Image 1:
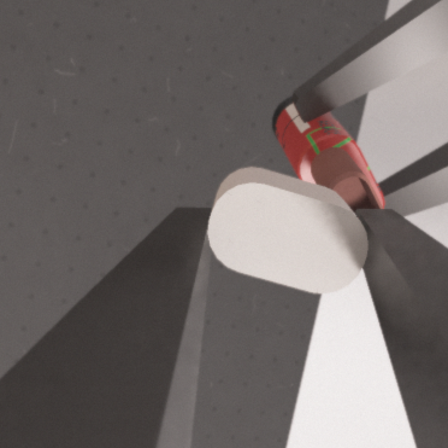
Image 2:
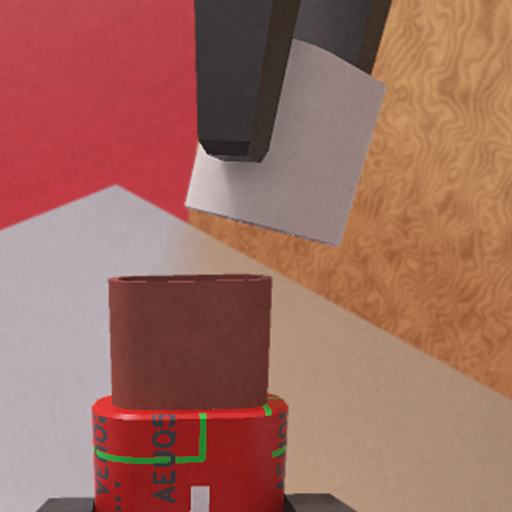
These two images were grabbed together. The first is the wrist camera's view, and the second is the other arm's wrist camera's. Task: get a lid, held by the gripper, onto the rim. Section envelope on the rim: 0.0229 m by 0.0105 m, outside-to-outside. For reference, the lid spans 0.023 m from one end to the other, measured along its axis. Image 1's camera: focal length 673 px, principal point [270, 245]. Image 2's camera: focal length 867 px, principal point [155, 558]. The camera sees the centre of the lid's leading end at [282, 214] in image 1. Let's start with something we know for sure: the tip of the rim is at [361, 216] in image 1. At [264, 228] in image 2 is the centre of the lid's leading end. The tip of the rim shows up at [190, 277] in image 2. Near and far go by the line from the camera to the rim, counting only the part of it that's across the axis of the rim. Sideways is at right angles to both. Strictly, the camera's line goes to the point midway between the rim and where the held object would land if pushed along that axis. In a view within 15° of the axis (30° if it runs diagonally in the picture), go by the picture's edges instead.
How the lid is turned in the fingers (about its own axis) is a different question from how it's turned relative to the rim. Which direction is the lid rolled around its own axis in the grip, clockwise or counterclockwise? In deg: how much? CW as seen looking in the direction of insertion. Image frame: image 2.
clockwise, 16 deg

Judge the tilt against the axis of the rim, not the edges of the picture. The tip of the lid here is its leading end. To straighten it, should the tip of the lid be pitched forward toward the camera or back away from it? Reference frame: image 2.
The tip should be pitched back away from the camera.

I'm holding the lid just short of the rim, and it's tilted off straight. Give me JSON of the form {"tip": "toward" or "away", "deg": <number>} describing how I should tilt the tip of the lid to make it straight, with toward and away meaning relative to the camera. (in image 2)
{"tip": "away", "deg": 2}

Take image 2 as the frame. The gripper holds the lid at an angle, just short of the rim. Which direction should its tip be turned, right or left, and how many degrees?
Right, 14 degrees

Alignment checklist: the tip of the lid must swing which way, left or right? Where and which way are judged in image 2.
right

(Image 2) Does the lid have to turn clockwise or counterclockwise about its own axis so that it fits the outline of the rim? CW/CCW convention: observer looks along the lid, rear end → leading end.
clockwise

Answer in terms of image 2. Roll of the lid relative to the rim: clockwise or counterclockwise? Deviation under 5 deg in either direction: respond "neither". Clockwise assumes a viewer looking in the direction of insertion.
counterclockwise

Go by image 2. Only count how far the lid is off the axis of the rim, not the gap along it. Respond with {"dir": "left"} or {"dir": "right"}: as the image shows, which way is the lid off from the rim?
{"dir": "right"}

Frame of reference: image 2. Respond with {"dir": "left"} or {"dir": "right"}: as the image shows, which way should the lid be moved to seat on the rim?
{"dir": "left"}

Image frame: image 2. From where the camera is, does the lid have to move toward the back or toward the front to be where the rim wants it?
front

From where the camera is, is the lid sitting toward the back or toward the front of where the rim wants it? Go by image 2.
back
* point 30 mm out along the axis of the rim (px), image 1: [404, 279]
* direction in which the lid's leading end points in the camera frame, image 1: [-0.03, -0.23, 0.97]
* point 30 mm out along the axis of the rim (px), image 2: [191, 29]
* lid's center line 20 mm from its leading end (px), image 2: [302, 85]
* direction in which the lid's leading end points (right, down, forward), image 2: [-0.23, 0.90, 0.37]
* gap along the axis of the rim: 5.9 mm
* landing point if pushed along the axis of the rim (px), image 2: [262, 268]
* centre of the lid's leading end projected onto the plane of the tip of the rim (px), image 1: [278, 204]
